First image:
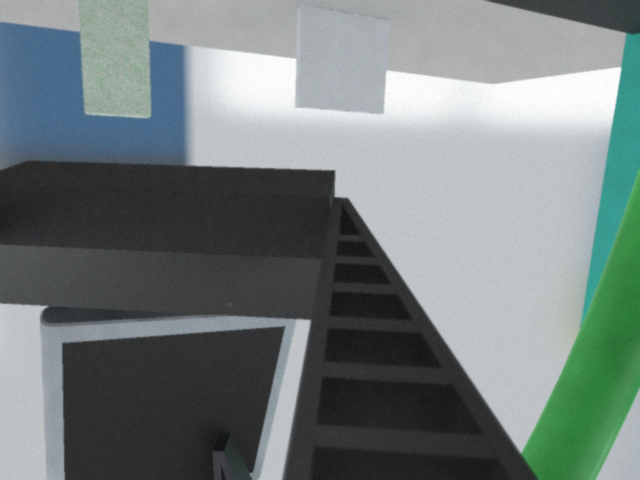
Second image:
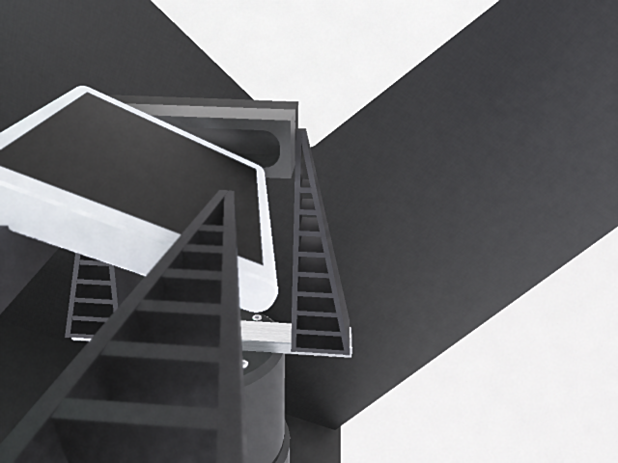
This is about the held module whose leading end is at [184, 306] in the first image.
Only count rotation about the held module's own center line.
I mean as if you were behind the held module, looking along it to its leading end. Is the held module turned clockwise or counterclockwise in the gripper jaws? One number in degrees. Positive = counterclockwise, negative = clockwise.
-28

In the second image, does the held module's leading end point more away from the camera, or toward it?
Away

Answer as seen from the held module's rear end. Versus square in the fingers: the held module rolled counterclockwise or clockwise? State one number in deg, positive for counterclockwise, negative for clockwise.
-28

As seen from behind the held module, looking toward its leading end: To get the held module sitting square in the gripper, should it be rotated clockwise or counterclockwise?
Counterclockwise

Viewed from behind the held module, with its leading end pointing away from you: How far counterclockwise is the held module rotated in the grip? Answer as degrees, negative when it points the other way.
-28
